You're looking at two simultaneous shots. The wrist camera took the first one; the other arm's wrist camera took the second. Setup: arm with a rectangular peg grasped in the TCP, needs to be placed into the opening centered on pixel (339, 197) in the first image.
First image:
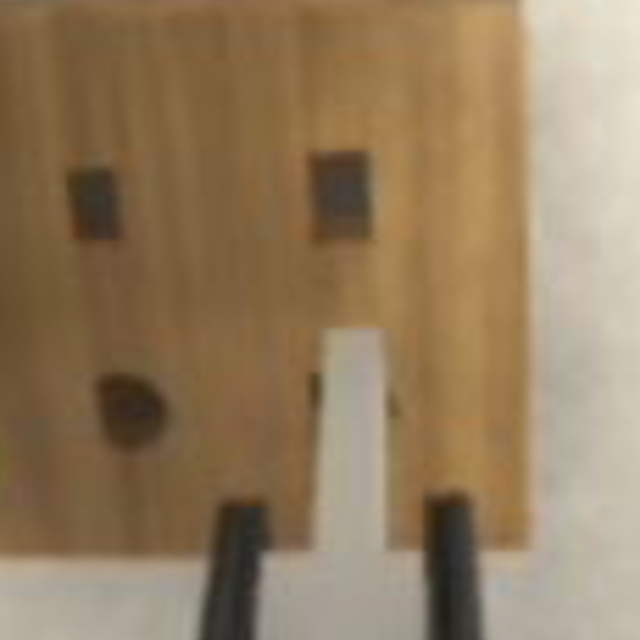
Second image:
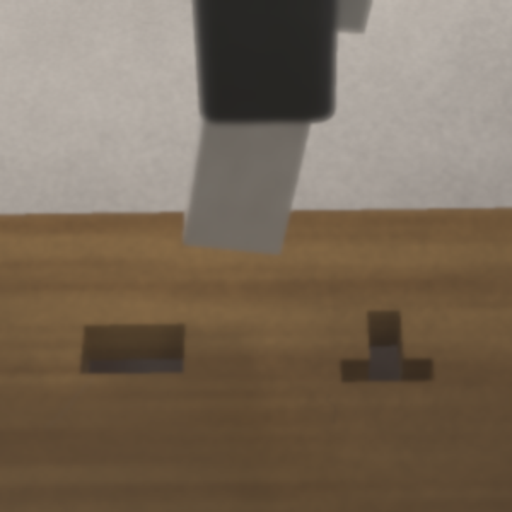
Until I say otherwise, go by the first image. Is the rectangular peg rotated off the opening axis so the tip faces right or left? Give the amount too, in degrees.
0.5 degrees left
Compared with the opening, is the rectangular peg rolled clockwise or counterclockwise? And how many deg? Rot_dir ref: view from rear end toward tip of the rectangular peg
0.0 degrees
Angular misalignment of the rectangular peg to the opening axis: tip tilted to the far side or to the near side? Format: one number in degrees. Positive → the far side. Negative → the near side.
-9.5
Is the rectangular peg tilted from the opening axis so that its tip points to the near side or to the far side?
Near side
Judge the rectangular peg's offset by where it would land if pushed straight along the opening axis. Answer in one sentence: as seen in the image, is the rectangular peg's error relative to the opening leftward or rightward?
Its error is rightward.
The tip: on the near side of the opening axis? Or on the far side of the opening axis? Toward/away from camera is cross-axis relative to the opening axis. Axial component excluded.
Far side
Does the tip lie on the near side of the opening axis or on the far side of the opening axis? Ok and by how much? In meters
0.0112 m to the far side
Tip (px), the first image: (356, 365)
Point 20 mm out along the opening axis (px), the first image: (332, 284)
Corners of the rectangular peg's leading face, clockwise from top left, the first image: (325, 329), (380, 328), (385, 398), (332, 400)
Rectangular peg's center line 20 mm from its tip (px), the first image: (351, 502)
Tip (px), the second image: (232, 229)
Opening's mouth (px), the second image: (133, 348)
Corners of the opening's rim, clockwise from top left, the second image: (84, 324), (185, 323), (183, 372), (79, 374)
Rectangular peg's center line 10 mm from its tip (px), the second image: (245, 159)
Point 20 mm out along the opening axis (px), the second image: (116, 220)
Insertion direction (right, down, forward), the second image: [0.01, 0.61, 0.79]
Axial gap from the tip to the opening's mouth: 0.0169 m
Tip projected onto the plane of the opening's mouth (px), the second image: (237, 336)
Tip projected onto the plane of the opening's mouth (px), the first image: (359, 287)
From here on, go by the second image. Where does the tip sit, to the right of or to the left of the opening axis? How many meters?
0.0115 m right
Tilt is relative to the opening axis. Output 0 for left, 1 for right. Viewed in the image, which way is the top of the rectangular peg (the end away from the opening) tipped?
1
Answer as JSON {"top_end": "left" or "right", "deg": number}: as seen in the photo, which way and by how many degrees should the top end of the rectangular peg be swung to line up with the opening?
{"top_end": "left", "deg": 9.4}
